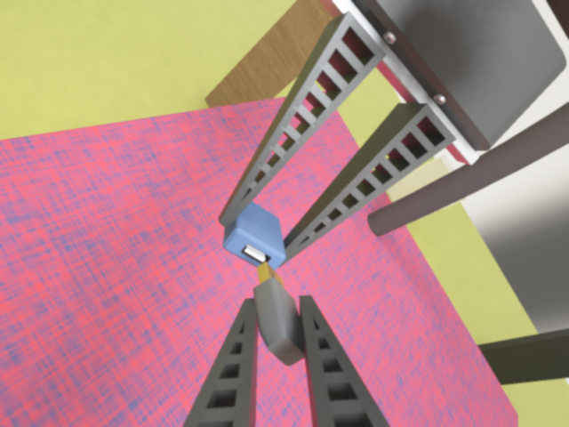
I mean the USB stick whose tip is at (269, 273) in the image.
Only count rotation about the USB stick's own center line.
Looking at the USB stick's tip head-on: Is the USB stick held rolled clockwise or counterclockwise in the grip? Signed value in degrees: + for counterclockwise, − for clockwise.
-31

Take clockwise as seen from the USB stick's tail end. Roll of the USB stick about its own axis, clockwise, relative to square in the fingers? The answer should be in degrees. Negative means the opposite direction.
-31

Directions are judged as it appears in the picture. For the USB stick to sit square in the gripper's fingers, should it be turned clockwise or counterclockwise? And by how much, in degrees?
31° clockwise
